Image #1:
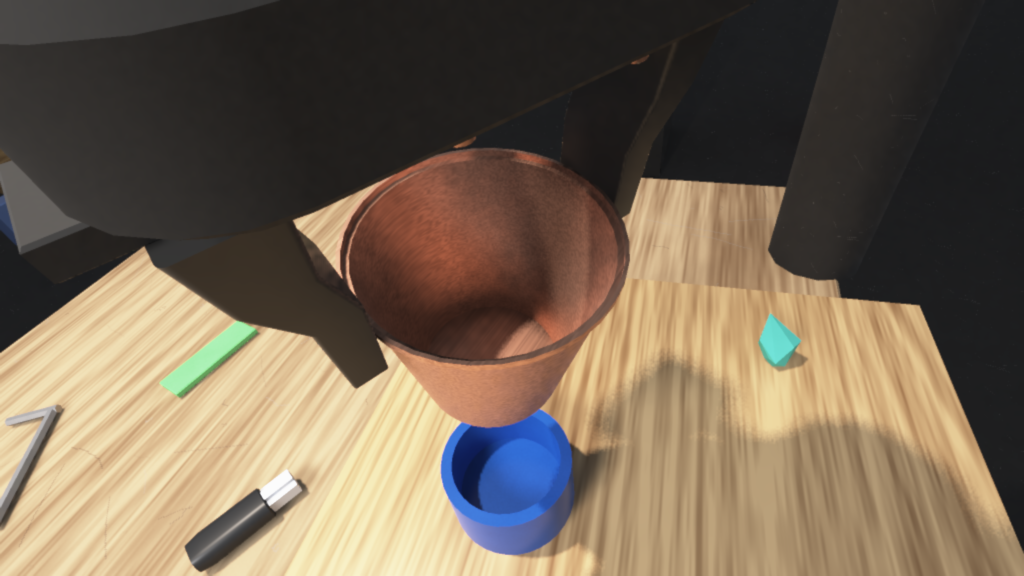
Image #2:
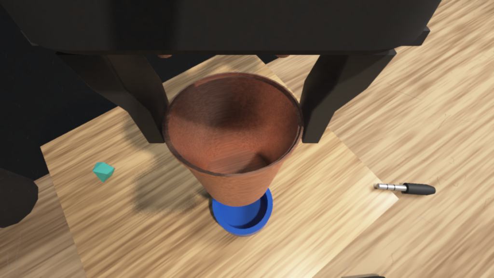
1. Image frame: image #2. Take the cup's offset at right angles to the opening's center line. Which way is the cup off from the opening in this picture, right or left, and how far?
Left, 1.8 mm

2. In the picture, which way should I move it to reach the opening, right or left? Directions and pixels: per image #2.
right

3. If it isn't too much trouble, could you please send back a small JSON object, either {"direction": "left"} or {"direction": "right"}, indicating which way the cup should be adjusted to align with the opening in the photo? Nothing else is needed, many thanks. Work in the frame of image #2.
{"direction": "right"}

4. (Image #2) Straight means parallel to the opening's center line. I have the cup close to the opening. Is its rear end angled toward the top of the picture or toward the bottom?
Top

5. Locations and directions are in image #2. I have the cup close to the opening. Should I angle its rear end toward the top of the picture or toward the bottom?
Bottom

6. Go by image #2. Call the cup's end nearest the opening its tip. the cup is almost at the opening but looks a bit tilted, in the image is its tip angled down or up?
its tip is angled down.

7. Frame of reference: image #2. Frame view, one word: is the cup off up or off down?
up
